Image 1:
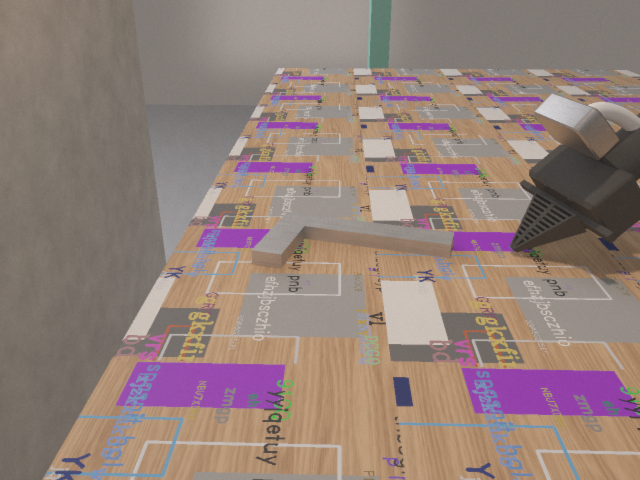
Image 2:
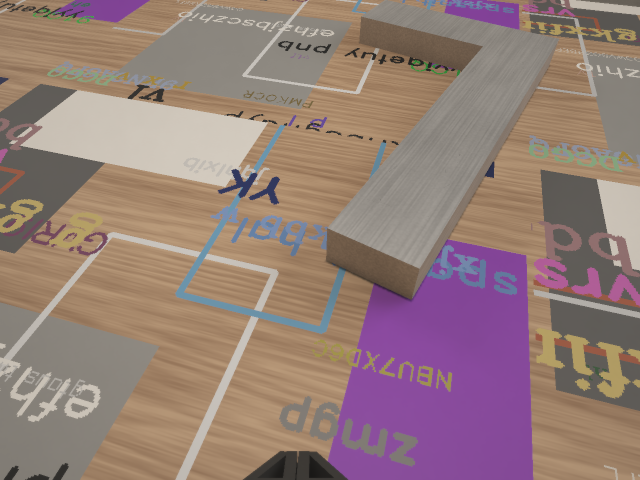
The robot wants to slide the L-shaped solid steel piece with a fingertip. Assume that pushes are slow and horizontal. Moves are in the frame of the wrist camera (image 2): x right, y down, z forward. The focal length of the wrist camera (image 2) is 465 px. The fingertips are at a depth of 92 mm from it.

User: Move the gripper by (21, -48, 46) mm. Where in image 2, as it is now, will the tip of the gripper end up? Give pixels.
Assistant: (377, 227)

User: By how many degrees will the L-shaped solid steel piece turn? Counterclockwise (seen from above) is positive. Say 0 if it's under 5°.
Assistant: 0
